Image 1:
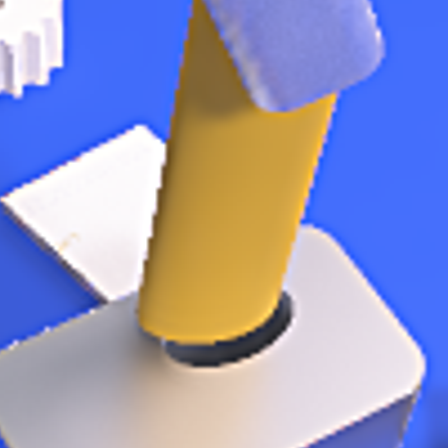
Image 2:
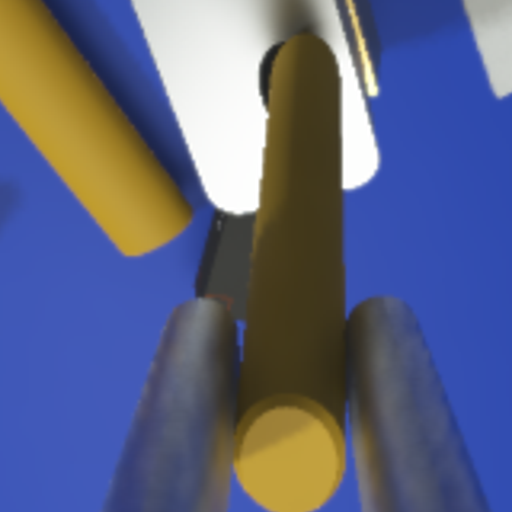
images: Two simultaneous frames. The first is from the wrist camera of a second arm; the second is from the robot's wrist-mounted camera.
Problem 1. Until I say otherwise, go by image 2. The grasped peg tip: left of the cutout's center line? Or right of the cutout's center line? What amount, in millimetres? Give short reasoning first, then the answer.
Tip at (306, 84), cutout at (295, 93)
Gap along the axis ≈ 2.9 mm
Pushed straight in, it lands at (306, 78)
Its miss has a component of 11.2 px right
Scale that way ≈ 4.6 px/mm
Offset = 11.2 / 4.6 = 2.4 mm
Final answer: Right, 2.4 mm
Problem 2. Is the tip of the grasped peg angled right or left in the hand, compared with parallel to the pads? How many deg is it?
Right, 3°
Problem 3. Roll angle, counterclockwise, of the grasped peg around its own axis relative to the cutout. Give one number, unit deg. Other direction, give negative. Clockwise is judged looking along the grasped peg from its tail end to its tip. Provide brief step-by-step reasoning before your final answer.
Across its tip, its midline runs from (276, 84) to (336, 84)
Matched to the cutout, that would run from (277, 91) to (335, 78)
So it's rolled about 15° clockwise
Final answer: -15
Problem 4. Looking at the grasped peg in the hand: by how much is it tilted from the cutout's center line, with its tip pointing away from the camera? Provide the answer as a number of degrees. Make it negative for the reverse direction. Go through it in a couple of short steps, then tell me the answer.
If it were straight, the grasped peg would be seen about 28° from end-on
It's seen about 29° from end-on
Its tail end leans 29 - 28 = 1° farther from the camera, so its tip points closer to the camera
Final answer: -1
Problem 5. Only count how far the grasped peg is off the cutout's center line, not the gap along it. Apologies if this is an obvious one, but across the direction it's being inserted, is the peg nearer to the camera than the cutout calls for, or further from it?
nearer
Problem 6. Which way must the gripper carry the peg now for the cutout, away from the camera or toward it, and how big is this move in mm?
Away from the camera, 3.7 mm.
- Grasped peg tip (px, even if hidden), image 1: (206, 307)
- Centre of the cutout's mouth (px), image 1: (228, 323)
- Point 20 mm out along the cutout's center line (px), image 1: (241, 256)
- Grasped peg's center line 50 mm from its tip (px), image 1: (247, 134)
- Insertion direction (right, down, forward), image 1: [-0.11, 0.64, 0.76]
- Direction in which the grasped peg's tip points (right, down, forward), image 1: [-0.14, 0.61, 0.78]
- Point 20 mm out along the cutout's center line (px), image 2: (297, 141)
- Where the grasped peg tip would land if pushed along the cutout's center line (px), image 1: (204, 317)
